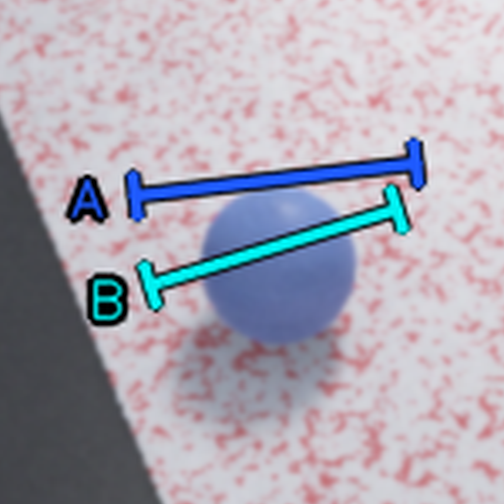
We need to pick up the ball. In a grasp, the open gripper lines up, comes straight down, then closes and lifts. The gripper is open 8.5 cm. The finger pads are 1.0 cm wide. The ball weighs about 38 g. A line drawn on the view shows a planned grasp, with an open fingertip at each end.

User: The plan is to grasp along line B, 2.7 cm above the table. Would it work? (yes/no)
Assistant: yes
